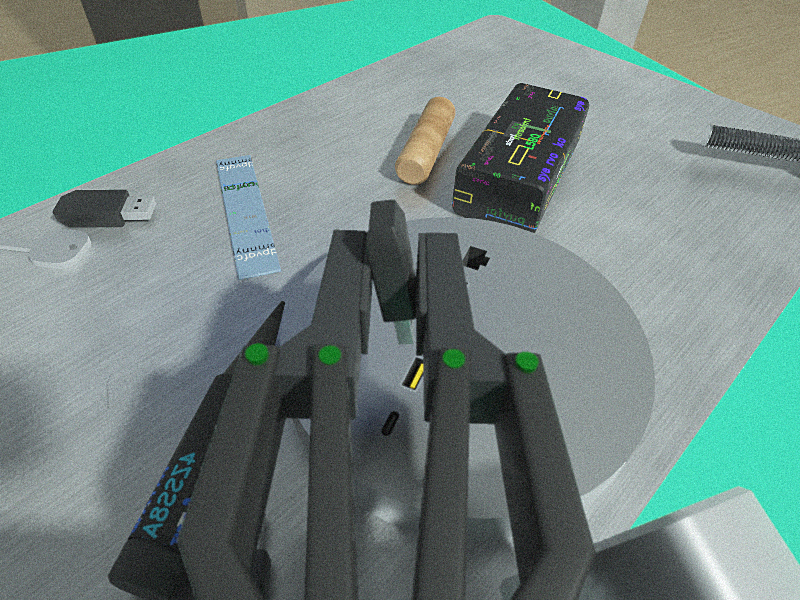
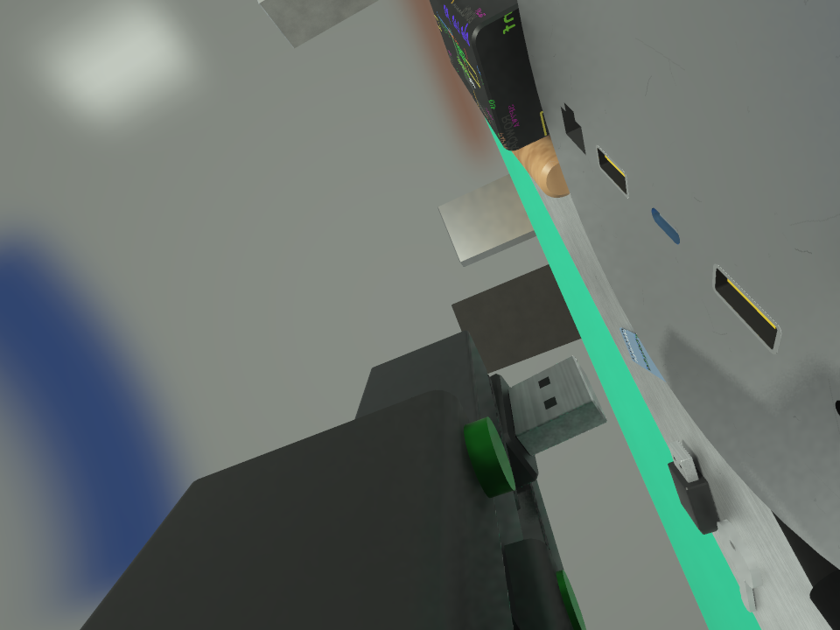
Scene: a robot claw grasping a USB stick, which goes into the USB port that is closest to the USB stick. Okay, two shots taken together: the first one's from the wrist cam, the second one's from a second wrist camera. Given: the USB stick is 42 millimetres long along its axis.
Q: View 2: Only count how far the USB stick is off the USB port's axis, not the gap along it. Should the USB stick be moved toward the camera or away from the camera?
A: toward the camera

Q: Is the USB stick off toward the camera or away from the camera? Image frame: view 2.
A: away from the camera

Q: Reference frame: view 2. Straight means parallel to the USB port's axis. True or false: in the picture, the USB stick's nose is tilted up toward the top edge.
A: True

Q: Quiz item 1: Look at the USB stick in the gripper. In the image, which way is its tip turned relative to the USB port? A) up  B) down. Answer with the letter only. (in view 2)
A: A

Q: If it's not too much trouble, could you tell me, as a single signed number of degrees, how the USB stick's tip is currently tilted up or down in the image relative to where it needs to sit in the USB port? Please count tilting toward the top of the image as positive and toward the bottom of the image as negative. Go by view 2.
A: +6.2°

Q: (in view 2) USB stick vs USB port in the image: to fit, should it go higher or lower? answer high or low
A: high

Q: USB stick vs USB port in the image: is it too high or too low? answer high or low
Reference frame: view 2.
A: low

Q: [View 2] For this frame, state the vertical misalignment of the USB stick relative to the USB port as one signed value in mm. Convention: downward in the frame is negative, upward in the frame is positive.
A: -3.0 mm

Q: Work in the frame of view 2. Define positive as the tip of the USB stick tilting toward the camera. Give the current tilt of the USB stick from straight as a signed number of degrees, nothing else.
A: 9.2

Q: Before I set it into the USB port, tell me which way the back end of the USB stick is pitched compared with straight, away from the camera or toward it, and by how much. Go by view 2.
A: Away from the camera by 9.2°

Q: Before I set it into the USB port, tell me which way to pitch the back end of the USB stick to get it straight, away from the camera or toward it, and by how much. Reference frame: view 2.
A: Toward the camera by 9.2°
